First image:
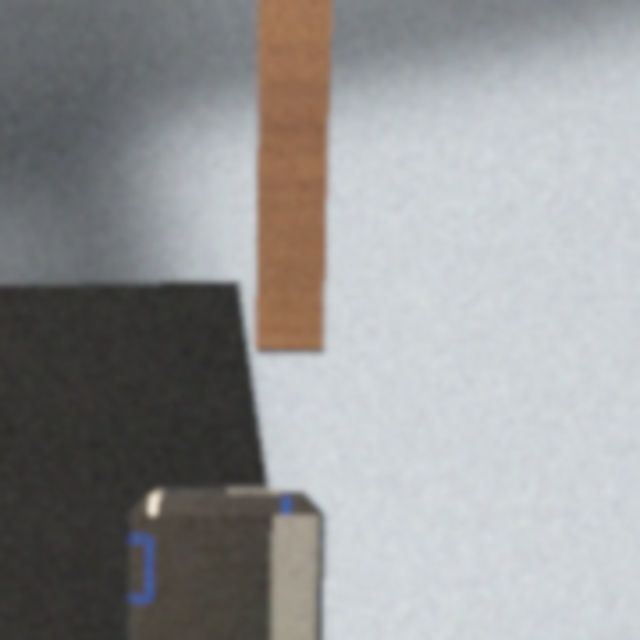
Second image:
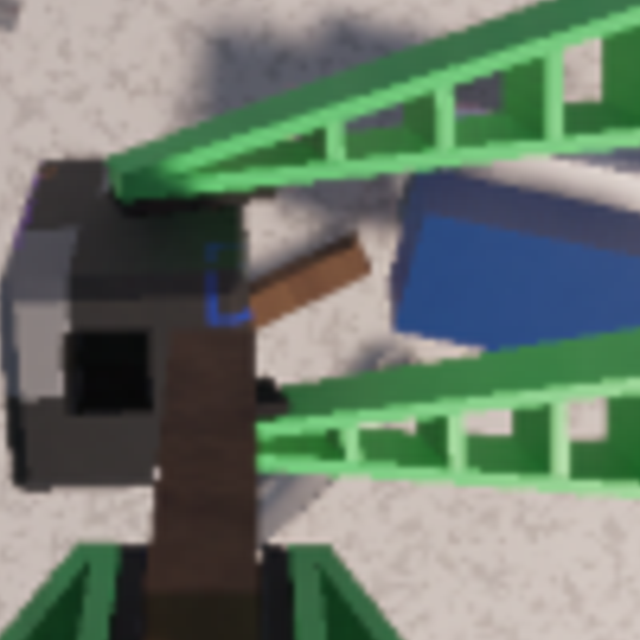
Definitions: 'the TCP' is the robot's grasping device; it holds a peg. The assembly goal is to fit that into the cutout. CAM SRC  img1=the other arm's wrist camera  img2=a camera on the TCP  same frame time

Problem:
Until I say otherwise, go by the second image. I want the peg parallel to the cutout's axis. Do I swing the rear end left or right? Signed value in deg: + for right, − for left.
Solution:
+0.6
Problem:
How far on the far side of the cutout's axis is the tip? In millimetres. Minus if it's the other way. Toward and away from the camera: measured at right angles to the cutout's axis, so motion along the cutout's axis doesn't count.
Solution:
-7
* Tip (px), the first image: (290, 350)
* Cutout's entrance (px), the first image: (245, 492)
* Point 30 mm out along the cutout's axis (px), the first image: (247, 262)
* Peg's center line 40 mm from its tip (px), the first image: (296, 4)
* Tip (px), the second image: (213, 371)
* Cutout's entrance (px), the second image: (106, 372)
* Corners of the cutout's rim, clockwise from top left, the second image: (59, 332), (147, 328), (152, 412), (65, 415)
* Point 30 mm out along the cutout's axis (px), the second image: (91, 471)
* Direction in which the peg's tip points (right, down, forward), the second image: [0.01, -0.37, 0.93]
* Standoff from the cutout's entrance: 18 mm
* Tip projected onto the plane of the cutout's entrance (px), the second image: (214, 318)
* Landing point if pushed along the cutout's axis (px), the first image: (288, 496)
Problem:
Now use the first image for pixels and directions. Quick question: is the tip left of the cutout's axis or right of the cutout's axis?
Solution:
Right
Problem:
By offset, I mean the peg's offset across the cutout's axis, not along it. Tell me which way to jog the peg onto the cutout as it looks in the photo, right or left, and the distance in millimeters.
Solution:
Left, 6 millimeters
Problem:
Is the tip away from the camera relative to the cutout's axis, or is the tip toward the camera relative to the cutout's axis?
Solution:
Toward
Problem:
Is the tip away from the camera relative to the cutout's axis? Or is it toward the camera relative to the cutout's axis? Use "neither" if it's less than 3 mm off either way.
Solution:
Toward
